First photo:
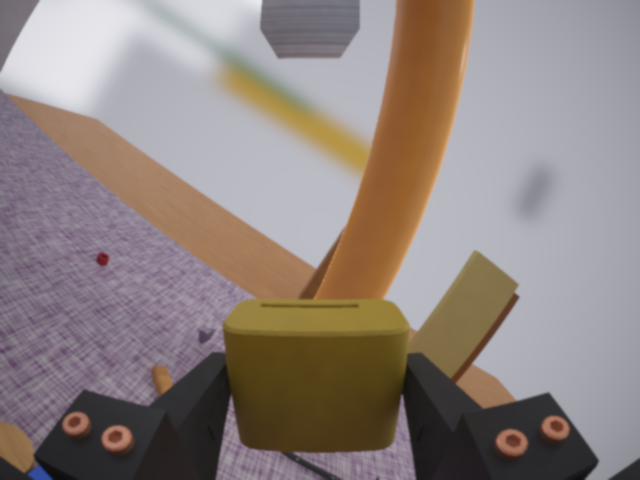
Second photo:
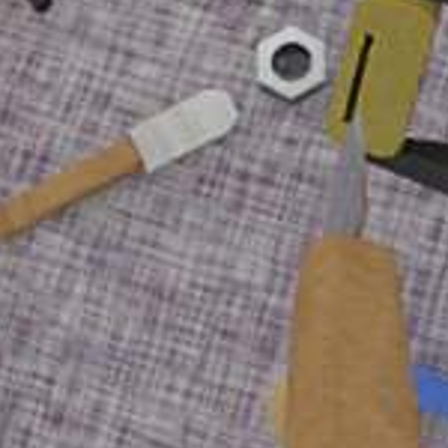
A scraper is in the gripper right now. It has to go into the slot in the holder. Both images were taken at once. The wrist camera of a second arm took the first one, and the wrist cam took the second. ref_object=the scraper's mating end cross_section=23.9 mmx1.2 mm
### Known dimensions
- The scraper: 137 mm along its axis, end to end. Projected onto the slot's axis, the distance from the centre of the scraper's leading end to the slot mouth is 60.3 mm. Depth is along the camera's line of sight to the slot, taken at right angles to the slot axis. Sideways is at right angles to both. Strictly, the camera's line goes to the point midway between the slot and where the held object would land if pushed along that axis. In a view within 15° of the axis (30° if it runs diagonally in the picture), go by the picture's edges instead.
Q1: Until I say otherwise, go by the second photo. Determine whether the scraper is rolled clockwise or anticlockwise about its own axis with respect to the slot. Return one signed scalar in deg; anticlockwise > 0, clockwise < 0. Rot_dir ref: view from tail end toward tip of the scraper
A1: -1

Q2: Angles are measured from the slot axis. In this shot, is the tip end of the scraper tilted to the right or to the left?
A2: It's tilted to the left.

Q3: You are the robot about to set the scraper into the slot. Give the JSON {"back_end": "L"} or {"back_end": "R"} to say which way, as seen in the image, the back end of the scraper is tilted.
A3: {"back_end": "R"}

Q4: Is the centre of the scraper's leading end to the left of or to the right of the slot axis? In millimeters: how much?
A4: Right, 4.6 mm

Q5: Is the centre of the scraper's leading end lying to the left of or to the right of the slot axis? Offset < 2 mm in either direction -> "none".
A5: Right
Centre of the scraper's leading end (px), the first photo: (308, 57)
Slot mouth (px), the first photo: (309, 305)
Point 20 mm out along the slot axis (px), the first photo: (308, 226)
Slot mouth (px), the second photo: (357, 79)
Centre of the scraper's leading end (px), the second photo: (340, 159)
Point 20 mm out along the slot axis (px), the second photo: (346, 100)
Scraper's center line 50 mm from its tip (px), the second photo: (344, 275)
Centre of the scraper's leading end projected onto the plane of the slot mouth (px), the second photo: (375, 84)
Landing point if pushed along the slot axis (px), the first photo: (309, 312)

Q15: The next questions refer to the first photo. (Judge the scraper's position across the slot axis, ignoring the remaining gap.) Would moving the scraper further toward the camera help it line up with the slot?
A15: No

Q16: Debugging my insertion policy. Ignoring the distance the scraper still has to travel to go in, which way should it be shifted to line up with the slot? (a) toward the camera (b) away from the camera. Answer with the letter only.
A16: b
